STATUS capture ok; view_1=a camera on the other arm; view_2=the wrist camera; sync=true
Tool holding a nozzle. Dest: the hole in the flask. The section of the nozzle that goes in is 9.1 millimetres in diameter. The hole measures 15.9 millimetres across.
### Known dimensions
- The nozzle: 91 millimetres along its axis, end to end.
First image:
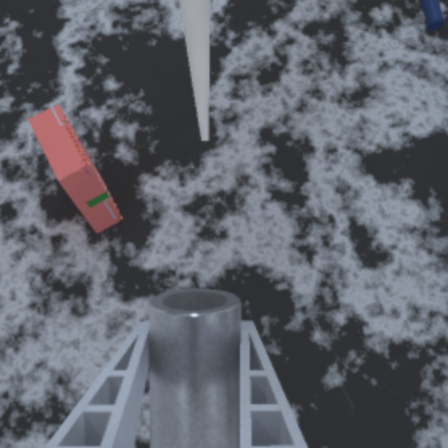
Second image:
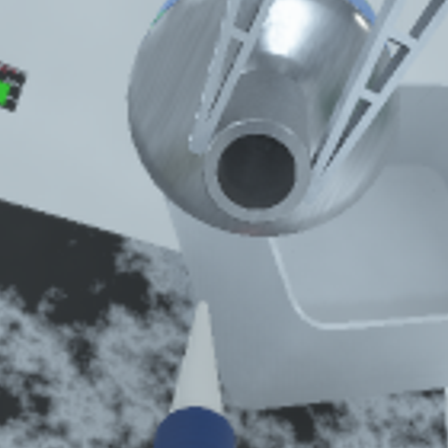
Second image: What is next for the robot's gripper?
Swing the nozzle's rear end 3.0° to the left and 3.6° toward the viewer, pivoting on its tip. Shift the nozzle 6.4 mm to the right and 14.2 mm toward the viewer. Then slide it straight in.
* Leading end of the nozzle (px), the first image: (205,140)
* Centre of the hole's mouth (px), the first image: (194,300)
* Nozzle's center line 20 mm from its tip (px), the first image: (199,63)
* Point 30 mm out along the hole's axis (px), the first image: (193,173)
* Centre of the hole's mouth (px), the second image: (256,172)
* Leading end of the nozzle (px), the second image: (202,306)
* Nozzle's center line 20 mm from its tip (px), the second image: (199,361)
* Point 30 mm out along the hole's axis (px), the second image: (251,222)
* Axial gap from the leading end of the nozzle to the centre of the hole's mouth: 37.0 mm
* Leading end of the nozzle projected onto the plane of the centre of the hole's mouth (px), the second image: (215,234)
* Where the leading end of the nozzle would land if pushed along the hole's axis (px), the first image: (206,283)
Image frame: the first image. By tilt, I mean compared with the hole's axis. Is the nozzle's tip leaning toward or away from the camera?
It's leaning toward the camera.
